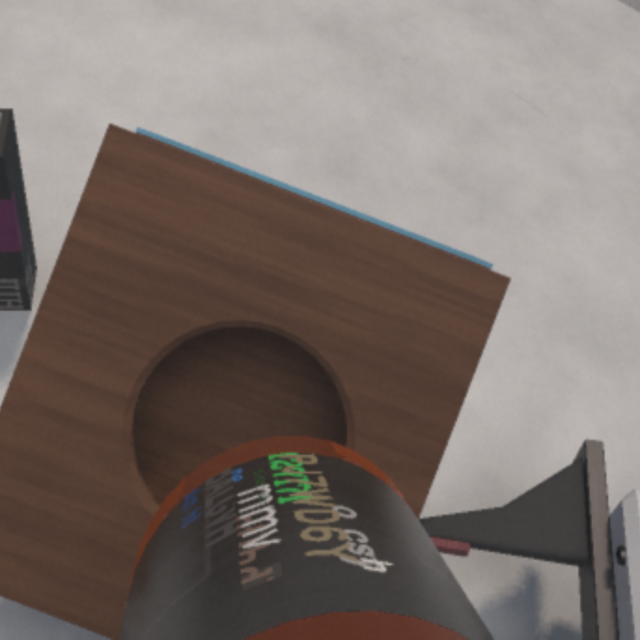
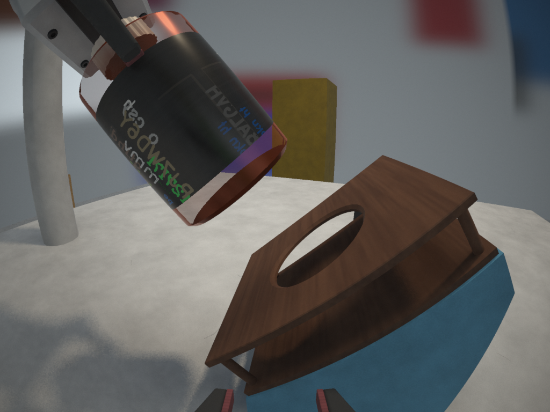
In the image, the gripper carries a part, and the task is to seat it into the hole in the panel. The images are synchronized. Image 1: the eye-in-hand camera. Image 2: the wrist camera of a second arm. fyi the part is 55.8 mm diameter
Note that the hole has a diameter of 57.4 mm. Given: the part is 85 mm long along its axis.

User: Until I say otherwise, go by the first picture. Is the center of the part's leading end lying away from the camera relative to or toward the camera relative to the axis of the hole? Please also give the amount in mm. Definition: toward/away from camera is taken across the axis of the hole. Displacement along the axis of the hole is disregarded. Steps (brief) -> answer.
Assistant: The first picture: leading end at (281, 576), hole at (238, 437)
The second picture: leading end at (237, 182), hole at (315, 243)
Let g be the gap along the axis, d the offset away from the first picture's camera, and s the offset to the right in the first picture
s ≈ 17.0 mm
In the first picture it looks 20.5 mm out along the axis: 0.35 g + 0.93 d - 0.12 s = 20.5
In the second picture it looks 40.2 mm out along the axis: 0.94 g + 0.05 d - 0.34 s = 40.2
Solving: g = 48.6 mm, d = 5.9 mm
So: away, 5.9 mm
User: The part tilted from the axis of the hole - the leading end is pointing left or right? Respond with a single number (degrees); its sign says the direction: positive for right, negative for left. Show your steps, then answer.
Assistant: Leading end at (281, 576)
10 mm back along its center line: (286, 606)
If it were straight, that would be at (276, 606)
The difference has a component of 9.7 px right
At about 5.58 px/mm, that's 9.7 / 5.58 = 1.7 mm
Its tail end leans asin(1.7 / 10) = 10° that way, so its leading end points left
So: -10
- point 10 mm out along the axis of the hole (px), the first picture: (232, 450)
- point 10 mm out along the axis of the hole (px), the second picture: (303, 229)
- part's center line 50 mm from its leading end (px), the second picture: (162, 94)
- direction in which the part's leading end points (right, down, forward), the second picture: [0.61, 0.72, 0.32]
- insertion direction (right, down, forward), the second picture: [0.64, 0.75, 0.14]
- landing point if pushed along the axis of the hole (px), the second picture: (308, 264)
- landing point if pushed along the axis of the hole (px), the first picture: (295, 476)
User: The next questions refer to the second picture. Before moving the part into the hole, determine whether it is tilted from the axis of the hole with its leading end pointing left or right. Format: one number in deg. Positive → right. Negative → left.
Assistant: 0
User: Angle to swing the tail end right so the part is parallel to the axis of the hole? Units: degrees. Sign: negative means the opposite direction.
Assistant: 0
